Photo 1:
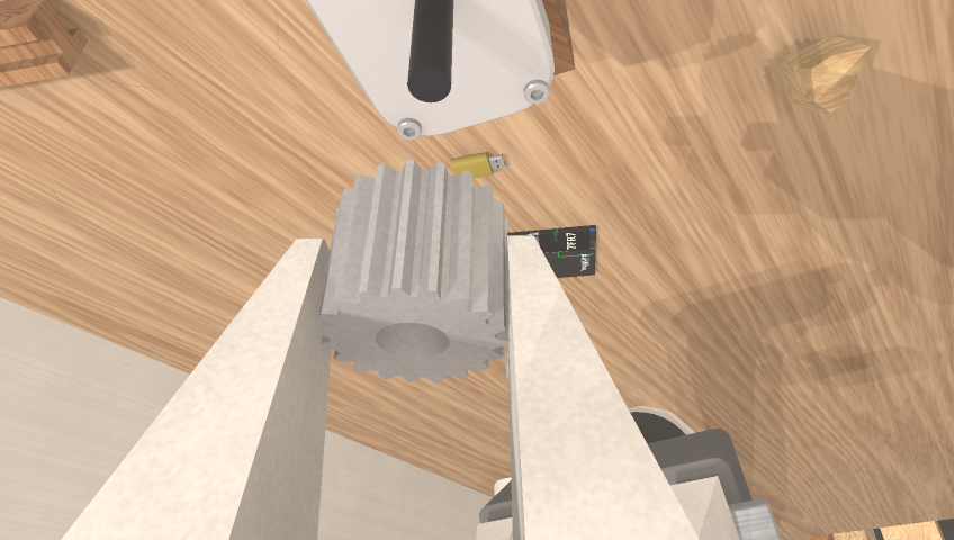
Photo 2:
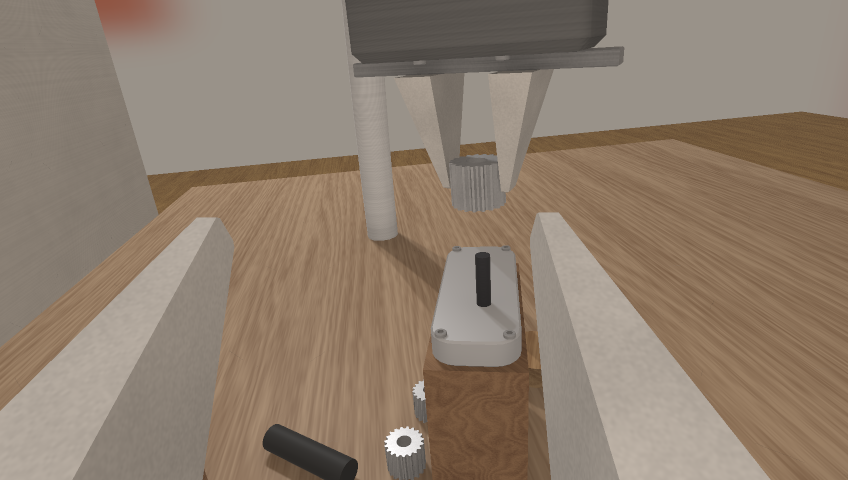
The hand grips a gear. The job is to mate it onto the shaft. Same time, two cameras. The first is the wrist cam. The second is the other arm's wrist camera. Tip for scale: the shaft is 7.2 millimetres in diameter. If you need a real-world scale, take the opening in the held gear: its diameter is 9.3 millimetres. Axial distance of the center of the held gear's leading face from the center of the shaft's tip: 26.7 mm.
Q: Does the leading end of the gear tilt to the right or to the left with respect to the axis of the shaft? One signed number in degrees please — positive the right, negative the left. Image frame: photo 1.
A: 1
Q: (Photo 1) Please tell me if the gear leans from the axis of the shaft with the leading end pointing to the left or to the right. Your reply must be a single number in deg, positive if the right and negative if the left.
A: 1
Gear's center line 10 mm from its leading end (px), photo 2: [477, 182]
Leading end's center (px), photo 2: [478, 203]
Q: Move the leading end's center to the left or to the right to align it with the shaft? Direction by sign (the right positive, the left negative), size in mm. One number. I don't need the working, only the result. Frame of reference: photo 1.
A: -0.3
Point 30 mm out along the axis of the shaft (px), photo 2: [480, 194]
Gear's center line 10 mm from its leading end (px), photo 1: [418, 277]
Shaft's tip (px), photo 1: [429, 85]
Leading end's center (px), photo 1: [423, 220]
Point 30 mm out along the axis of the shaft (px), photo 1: [420, 226]
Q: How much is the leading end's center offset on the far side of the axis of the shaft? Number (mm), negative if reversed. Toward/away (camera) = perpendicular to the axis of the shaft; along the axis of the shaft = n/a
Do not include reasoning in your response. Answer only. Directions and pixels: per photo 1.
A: 2.6
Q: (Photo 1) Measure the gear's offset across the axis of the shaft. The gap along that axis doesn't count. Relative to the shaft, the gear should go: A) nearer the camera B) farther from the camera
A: A
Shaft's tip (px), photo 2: [482, 255]
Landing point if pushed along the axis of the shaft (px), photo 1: [430, 97]
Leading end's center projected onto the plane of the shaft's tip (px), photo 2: [480, 257]
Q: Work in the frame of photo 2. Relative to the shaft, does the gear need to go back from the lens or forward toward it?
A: Back from the lens, 2.4 mm.
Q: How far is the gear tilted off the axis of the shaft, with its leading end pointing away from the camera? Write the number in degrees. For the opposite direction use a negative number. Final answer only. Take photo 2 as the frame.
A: 0
